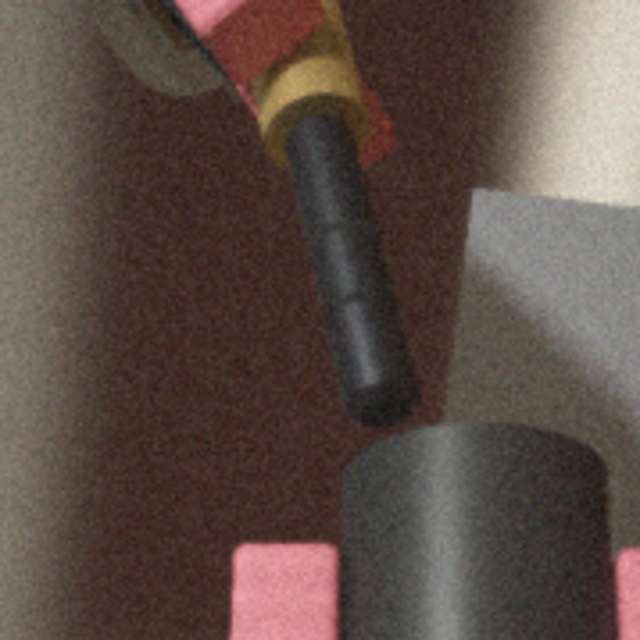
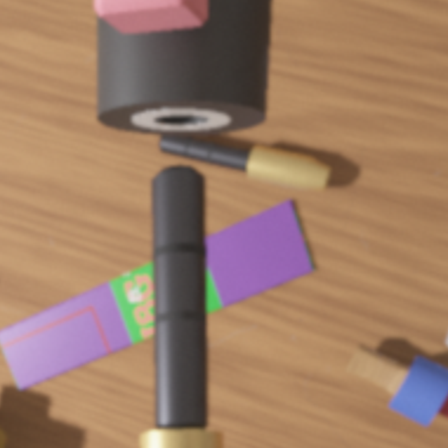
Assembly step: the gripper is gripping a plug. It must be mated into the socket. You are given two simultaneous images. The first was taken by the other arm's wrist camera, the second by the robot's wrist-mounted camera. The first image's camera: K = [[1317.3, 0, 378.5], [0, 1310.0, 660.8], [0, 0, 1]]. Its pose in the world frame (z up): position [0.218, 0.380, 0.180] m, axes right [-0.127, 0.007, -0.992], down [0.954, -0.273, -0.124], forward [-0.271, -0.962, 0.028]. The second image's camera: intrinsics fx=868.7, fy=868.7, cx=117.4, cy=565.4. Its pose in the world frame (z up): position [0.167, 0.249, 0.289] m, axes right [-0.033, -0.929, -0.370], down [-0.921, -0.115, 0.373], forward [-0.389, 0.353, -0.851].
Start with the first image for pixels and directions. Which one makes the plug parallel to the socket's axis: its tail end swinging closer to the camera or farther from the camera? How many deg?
6° closer
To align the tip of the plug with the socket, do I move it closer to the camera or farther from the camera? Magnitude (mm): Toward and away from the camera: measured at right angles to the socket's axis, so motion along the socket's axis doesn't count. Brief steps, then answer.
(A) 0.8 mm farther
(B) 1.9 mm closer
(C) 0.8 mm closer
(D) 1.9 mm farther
The first image: tip at (385, 413), socket at (475, 480)
The second image: tip at (178, 172), socket at (181, 119)
Let g be the gap along the axis, d the offset away from the first image's camera, and s the offset to the right in the first image
s ≈ -7.1 mm
In the first image it looks 5.6 mm out along the axis: 0.92 g - 0.4 d - 0.01 s = 5.6
In the second image it looks -0.1 mm across the axis (right is positive): 0.96 d + 0.27 s = -0.1
Solving: g = 6.8 mm, d = 1.9 mm
So: B
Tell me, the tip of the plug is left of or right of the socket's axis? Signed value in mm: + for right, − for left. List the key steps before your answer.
Tip at (385, 413), socket at (475, 480)
Gap along the axis ≈ 6.8 mm
Pushed straight in, it lands at (384, 490)
Its miss has a component of 90.4 px left
Scale that way ≈ 12.67 px/mm
Offset = 90.4 / 12.67 = 7.1 mm
So: -7.1
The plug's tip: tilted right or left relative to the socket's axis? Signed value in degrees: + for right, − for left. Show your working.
Tip at (385, 413)
30 mm back along its center line: (317, 135)
If it were straight, that would be at (388, 102)
The difference has a component of 72.8 px left
At about 11.28 px/mm, that's 72.8 / 11.28 = 6.5 mm
Its tail end leans asin(6.5 / 30) = 13° that way, so its tip points right
So: 13
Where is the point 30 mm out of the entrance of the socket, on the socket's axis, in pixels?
(471, 154)
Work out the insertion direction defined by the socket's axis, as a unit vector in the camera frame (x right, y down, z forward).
[-0.01, 0.96, -0.27]
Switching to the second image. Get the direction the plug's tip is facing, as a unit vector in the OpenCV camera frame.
[-0.02, -1.00, -0.05]
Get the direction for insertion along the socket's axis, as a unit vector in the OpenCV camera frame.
[0.01, -0.96, -0.29]
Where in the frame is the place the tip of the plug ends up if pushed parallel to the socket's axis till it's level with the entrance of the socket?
(180, 106)
